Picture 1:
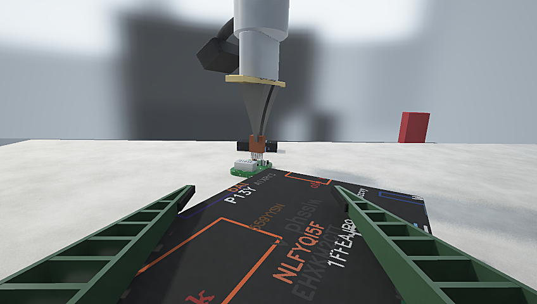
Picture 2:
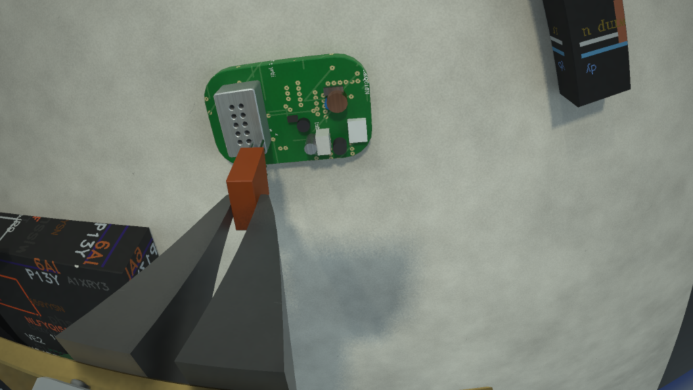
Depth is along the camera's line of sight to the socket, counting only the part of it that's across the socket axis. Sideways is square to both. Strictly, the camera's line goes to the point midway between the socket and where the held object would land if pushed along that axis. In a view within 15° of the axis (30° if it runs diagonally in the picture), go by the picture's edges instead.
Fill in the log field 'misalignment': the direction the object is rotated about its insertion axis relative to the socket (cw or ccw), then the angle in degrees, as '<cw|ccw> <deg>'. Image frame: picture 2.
cw 6
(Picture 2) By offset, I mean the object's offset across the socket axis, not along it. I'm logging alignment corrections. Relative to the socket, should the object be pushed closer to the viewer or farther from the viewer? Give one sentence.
It should be pushed closer to the viewer.
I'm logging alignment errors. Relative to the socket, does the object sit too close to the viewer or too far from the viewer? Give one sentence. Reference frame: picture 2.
It sits too far from the viewer.
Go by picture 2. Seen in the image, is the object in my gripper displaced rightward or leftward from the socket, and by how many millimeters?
Rightward, 11.7 mm
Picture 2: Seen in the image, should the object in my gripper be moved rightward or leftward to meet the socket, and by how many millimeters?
Leftward, 11.7 mm
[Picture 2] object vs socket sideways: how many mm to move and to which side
11.7 mm, left
